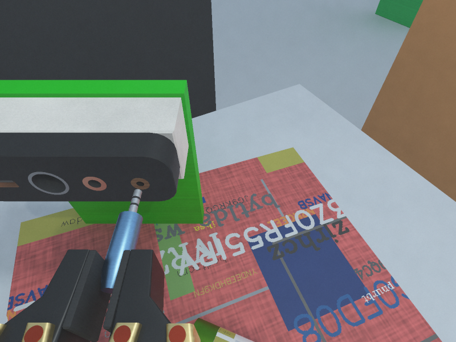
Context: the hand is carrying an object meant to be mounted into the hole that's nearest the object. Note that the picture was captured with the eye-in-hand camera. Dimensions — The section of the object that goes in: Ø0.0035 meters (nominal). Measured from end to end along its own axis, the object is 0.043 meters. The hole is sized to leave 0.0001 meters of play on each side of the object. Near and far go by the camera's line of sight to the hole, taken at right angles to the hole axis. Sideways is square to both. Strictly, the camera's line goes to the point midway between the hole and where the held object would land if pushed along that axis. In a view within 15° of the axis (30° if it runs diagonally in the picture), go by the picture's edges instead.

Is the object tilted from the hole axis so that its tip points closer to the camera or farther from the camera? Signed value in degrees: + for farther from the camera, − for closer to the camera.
-0.1

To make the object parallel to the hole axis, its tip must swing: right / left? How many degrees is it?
0.0 degrees

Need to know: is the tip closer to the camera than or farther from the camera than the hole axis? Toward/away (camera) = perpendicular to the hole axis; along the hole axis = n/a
Closer

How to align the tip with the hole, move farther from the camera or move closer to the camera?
Farther

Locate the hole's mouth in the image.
(140,183)

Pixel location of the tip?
(138,190)

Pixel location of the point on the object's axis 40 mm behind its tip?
(113,280)

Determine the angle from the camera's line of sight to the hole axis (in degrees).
53.8 degrees

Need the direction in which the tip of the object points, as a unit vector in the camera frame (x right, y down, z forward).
[0.00, -0.76, 0.65]

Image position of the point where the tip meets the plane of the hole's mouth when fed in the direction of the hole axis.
(142,177)

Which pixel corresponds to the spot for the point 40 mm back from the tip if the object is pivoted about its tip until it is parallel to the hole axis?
(113,280)
